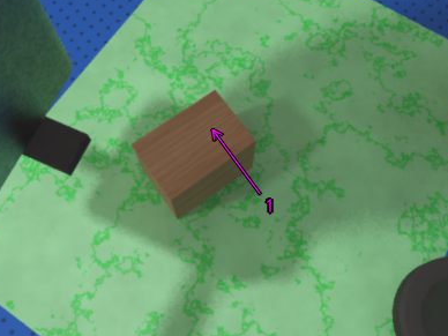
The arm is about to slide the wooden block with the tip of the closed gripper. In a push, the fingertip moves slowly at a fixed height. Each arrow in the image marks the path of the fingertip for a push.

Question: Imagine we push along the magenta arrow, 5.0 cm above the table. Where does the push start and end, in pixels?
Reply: From (259, 193) to (212, 129)

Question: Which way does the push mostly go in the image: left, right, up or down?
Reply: up

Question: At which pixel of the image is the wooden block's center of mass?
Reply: (195, 156)

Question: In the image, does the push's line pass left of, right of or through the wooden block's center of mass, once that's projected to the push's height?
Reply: Right of it

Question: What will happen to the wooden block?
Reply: It slides, and turns counterclockwise by about 50° (seen from above).
